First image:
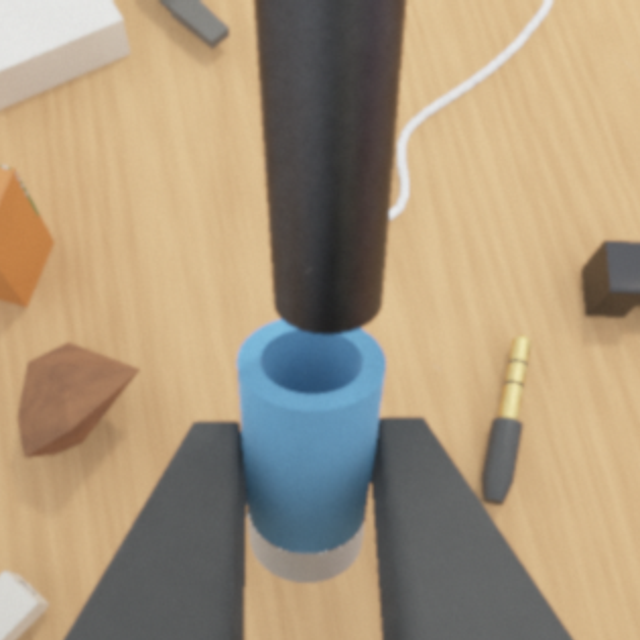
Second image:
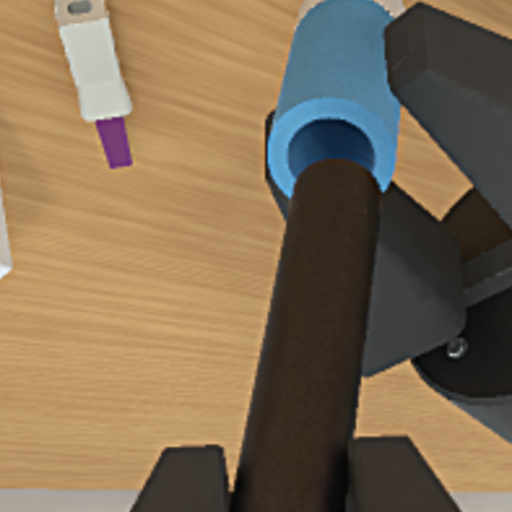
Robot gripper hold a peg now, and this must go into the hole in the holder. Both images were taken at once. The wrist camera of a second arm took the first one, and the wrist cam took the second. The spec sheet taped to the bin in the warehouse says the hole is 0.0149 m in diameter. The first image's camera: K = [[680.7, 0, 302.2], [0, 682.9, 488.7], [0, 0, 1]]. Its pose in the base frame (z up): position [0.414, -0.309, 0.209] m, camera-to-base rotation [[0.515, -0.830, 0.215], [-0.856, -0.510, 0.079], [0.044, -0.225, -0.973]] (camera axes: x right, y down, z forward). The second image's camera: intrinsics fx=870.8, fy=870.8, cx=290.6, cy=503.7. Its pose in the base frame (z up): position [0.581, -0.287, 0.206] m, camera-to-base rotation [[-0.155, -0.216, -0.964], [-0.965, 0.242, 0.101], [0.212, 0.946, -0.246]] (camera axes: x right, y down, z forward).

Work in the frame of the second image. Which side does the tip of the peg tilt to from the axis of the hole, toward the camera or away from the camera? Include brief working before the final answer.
Tip at (337, 197)
50 mm back along its center line: (297, 450)
If it were straight, that would be at (300, 439)
The difference has a component of 11.4 px away from the camera
At about 4.8 px/mm, that's 11.4 / 4.8 = 2.4 mm
Its rear end leans asin(2.4 / 50) = 3° that way, so its tip points toward the camera
So: Toward
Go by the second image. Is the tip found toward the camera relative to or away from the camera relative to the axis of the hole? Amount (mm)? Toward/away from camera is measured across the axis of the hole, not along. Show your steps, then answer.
The second image: tip at (337, 197), hole at (330, 159)
The first image: tip at (327, 300), hole at (311, 359)
Let g be the gap along the axis, d the offset away from the second image's camera, and s the offset to the right in the second image
s ≈ 2.0 mm
In the second image it looks 5.4 mm out along the axis: 0.56 g + 0.83 d - 0.01 s = 5.4
In the first image it looks 7.8 mm out along the axis: 0.78 g - 0.45 d - 0.43 s = 7.8
Solving: g = 10.7 mm, d = -0.7 mm
So: Toward, 0.7 mm
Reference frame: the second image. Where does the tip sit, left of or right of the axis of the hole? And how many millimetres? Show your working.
Tip at (337, 197), hole at (330, 159)
Gap along the axis ≈ 10.7 mm
Pushed straight in, it lands at (343, 157)
Its miss has a component of 12.0 px right
Scale that way ≈ 5.98 px/mm
Offset = 12.0 / 5.98 = 2.0 mm
So: Right, 2.0 mm
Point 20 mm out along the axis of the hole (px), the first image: (315, 230)
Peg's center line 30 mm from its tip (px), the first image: (329, 41)
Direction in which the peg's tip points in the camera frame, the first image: [0.02, 0.63, 0.78]
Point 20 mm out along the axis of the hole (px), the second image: (318, 236)
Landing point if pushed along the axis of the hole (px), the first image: (324, 364)
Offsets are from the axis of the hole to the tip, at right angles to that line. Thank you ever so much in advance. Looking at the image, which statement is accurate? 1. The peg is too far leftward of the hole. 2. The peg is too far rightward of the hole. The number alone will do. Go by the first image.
2
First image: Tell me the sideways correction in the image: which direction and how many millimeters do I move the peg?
Left, 1.9 mm
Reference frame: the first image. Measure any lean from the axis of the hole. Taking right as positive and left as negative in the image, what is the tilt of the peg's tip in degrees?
2°
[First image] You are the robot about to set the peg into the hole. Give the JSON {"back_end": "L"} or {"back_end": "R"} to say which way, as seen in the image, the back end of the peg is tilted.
{"back_end": "L"}
